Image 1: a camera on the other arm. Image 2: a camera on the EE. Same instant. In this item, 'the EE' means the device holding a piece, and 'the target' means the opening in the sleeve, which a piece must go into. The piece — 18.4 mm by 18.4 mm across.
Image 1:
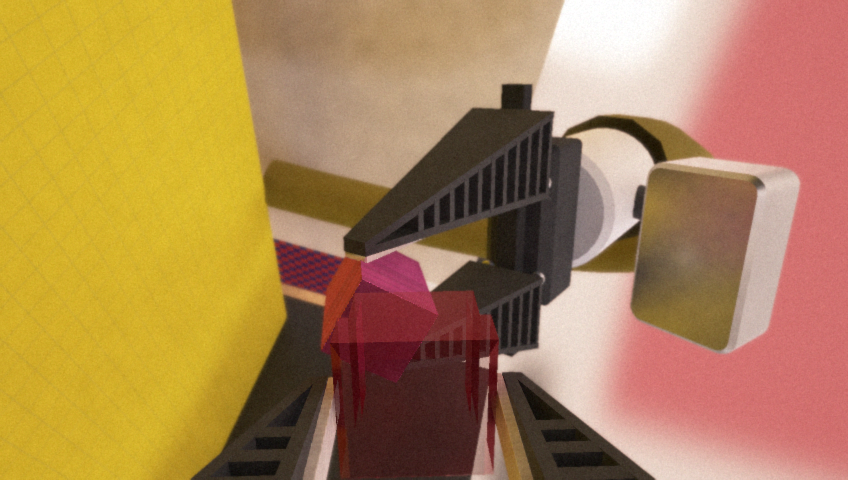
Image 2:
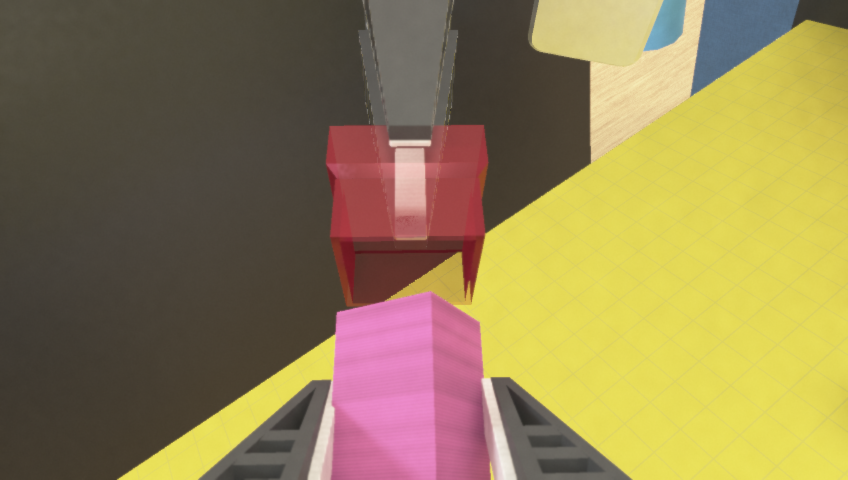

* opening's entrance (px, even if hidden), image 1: (414, 344)
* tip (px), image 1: (379, 333)
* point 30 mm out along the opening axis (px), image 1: (413, 285)
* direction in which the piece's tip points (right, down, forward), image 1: [0.14, 0.31, -0.94]
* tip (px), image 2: (410, 317)
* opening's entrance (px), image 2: (408, 274)
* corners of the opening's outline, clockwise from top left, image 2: (339, 241), (476, 240), (465, 302), (352, 303)
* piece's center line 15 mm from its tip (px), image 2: (411, 404)
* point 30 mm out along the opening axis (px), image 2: (410, 463)
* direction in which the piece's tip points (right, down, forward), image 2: [-0.02, -0.89, 0.45]
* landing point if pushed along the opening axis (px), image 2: (410, 295)
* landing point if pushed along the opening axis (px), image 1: (378, 343)

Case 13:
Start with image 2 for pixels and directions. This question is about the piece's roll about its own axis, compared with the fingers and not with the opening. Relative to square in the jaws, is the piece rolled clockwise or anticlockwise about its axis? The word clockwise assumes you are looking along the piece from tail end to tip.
anticlockwise

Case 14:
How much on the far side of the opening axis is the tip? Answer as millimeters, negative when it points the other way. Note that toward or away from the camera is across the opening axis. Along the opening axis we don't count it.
7.4

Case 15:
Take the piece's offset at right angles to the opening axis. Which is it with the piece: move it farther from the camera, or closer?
Move it closer to the camera, 7.4 mm.

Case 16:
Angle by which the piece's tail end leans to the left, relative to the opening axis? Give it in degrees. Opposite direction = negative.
0.1

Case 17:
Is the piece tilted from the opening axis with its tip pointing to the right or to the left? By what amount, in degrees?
0.1 deg right

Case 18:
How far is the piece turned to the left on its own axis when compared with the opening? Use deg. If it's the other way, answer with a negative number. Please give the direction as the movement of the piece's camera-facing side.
31.0

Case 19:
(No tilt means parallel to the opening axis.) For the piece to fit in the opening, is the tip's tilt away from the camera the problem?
No

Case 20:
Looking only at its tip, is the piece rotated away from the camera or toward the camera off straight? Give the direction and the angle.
Toward the camera, 6.6°
